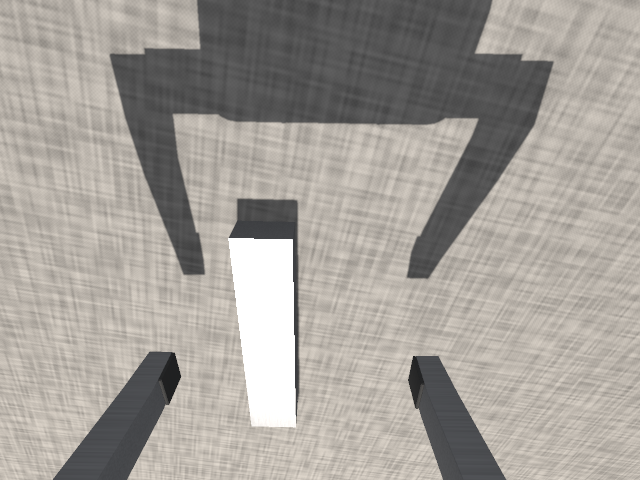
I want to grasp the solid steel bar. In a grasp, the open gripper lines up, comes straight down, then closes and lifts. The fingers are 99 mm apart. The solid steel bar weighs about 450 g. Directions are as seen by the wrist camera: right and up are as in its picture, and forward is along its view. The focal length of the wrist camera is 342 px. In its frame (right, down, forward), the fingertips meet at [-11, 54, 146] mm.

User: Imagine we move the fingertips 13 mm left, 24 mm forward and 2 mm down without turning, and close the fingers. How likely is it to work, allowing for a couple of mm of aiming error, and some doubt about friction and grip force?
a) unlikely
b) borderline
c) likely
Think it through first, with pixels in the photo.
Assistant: Open fingertips: [172, 350] and [370, 353]
Their height above the table: 20 mm
Way in: clear.
Between the pads: nothing. They close 3 mm short of it.
Answer: a

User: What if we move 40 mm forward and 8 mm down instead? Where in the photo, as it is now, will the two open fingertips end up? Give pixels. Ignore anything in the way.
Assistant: [208, 352] and [390, 355]

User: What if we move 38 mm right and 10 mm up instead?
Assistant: [267, 341] and [499, 344]

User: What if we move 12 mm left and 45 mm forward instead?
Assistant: [191, 334] and [368, 337]

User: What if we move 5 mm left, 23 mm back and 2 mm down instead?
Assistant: [139, 392] and [413, 396]

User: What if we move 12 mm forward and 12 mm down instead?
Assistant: [189, 380] and [403, 384]

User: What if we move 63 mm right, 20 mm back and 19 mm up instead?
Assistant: [328, 332] and [596, 336]
